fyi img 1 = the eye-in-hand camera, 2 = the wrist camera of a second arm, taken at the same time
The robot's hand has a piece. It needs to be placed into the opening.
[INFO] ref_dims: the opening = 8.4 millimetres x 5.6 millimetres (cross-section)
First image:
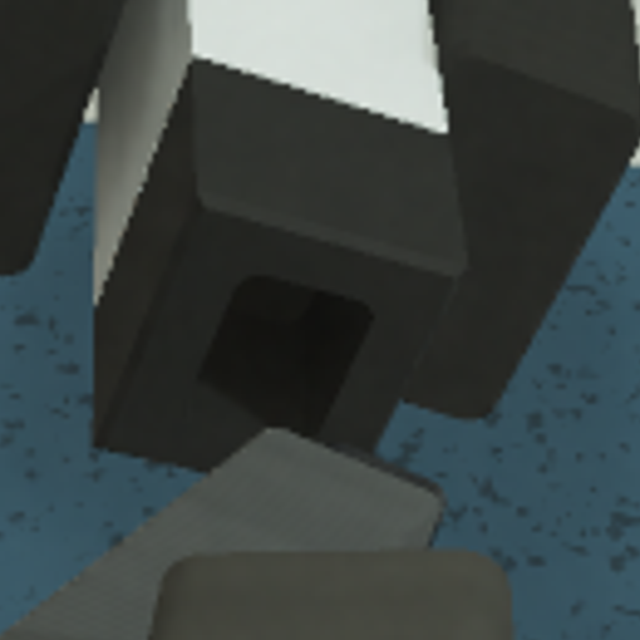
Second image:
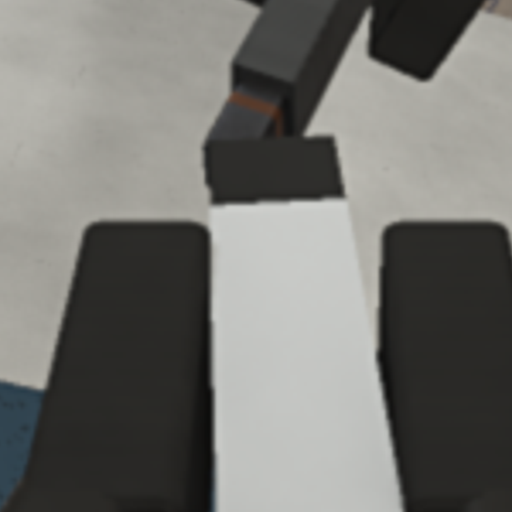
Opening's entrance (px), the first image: [277, 365]
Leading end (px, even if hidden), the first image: [358, 552]
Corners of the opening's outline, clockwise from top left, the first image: [243, 268], [380, 306], [308, 454], [176, 423]
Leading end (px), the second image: [228, 175]
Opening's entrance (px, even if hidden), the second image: [272, 198]
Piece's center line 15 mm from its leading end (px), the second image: [289, 62]
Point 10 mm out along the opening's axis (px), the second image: [266, 134]
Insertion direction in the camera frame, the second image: [0.08, 0.52, -0.85]
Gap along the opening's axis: 7.1 mm
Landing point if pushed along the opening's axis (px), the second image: [230, 222]
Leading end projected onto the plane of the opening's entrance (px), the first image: [347, 431]
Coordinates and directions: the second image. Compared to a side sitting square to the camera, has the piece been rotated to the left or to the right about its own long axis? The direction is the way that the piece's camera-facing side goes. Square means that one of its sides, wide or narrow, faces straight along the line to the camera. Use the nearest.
Left
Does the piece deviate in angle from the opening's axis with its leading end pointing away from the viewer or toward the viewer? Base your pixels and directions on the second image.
Away
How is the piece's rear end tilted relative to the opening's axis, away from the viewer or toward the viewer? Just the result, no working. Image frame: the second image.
Toward
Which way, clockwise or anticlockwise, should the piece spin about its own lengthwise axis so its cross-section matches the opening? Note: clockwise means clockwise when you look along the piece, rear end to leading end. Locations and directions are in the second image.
Clockwise
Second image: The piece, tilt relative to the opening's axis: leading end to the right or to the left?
Left
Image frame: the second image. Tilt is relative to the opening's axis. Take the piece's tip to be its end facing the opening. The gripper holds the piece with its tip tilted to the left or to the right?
The tip is tilted to the left.
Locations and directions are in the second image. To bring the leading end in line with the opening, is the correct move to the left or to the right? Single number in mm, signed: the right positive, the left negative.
3.9
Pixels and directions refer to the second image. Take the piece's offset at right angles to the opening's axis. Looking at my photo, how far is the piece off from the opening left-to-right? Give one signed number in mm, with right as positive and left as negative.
-3.9 mm
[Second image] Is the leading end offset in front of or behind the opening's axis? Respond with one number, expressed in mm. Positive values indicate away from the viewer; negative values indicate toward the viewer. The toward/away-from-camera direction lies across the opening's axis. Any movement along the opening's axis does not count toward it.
2.4
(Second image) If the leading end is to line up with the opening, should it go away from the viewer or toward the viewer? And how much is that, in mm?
Toward, 2.4 mm
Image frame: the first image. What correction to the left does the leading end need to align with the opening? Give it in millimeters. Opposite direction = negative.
2.6
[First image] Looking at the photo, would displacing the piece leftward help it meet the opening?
Yes
